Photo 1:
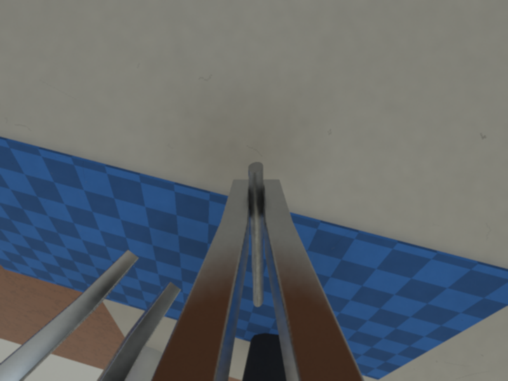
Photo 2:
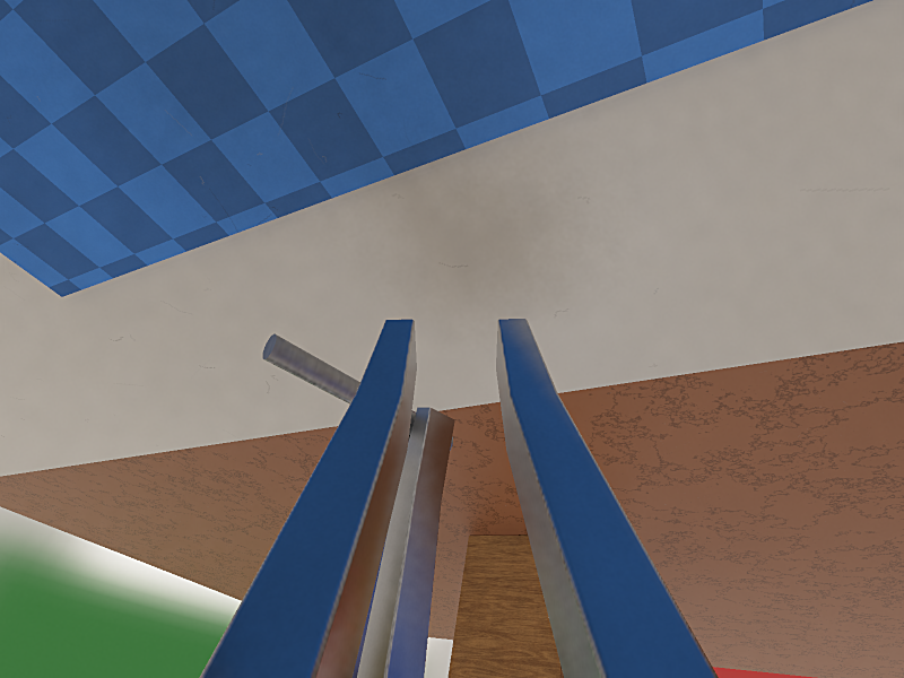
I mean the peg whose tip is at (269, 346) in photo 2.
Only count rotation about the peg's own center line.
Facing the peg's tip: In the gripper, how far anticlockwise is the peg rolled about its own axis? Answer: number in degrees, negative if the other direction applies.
+13
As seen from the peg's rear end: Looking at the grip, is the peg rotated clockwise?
Yes
